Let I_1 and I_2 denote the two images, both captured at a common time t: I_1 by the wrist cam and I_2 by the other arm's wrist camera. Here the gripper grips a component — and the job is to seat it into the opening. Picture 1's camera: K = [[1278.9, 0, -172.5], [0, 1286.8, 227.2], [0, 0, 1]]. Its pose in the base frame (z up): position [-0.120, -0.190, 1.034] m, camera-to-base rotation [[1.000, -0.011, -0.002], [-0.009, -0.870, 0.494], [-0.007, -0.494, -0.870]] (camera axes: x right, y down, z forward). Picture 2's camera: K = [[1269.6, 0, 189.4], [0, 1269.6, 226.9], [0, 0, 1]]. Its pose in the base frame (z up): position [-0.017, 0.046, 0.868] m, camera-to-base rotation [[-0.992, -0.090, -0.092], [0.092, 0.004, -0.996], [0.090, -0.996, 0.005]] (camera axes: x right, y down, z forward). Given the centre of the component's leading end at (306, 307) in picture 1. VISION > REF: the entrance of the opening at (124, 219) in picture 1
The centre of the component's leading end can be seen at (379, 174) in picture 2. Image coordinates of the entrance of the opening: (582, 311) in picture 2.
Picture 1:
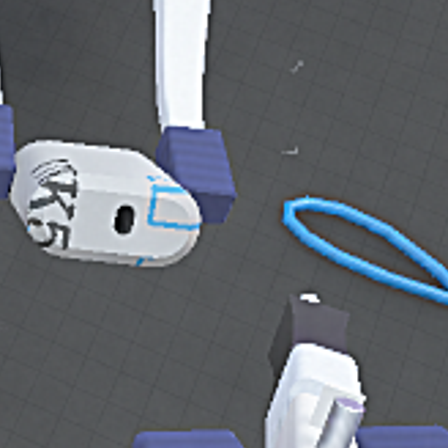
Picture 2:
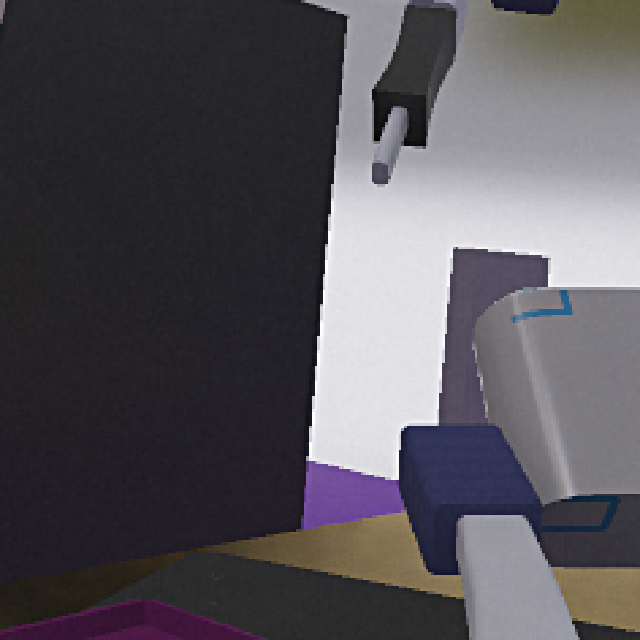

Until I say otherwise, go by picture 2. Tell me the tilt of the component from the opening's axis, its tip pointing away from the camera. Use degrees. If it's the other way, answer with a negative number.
-8

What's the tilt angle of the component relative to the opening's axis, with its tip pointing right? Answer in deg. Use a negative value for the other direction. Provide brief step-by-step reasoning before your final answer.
Tip at (379, 174)
30 mm back along its center line: (426, 44)
If it were straight, that would be at (358, 32)
The difference has a component of 63.6 px right
At about 7.03 px/mm, that's 63.6 / 7.03 = 9.0 mm
Its rear end leans asin(9.0 / 30) = 17° that way, so its tip points left
=> -17
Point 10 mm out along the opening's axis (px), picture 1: (139, 236)
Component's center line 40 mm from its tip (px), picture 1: (312, 418)
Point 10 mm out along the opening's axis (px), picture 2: (564, 247)
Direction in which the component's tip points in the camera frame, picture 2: [-0.33, 0.65, -0.68]
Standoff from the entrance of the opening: 26.1 mm
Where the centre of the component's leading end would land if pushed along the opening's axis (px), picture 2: (403, 330)
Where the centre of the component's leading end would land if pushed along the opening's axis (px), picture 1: (245, 254)
